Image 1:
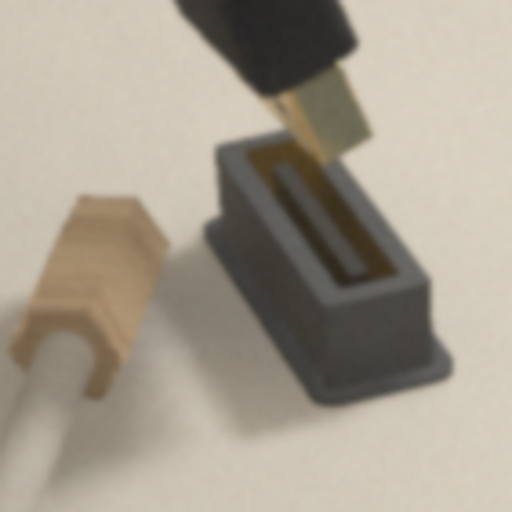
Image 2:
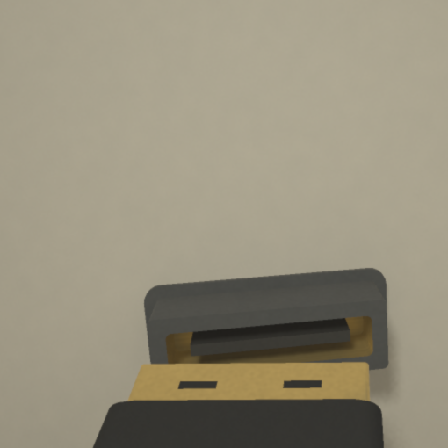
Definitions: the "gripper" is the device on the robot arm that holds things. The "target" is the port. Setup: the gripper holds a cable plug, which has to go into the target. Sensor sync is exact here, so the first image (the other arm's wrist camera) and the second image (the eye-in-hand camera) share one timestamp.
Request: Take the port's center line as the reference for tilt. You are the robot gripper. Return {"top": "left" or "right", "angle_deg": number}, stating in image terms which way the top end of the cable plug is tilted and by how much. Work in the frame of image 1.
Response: {"top": "left", "angle_deg": 20.0}
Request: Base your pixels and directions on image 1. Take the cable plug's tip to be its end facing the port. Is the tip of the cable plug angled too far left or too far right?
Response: Too far right
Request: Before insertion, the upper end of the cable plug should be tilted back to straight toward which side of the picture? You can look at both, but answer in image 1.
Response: Right
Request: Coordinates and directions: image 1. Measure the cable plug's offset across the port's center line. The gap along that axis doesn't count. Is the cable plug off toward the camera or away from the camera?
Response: away from the camera
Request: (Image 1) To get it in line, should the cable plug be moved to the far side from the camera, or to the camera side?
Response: To the camera side, 2.4 mm.
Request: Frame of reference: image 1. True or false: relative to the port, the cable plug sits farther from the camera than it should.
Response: True
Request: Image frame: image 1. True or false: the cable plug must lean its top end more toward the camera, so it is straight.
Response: True
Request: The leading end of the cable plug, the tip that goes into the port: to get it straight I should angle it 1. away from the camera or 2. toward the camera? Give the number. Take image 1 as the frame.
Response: 1
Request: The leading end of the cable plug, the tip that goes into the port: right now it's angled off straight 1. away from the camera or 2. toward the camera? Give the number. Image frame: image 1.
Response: 2
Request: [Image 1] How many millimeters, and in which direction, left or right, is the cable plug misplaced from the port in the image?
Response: 0.8 mm, left
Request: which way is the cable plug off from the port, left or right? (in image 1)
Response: left
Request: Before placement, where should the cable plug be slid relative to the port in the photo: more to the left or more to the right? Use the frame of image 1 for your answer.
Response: It should be slid more to the right.
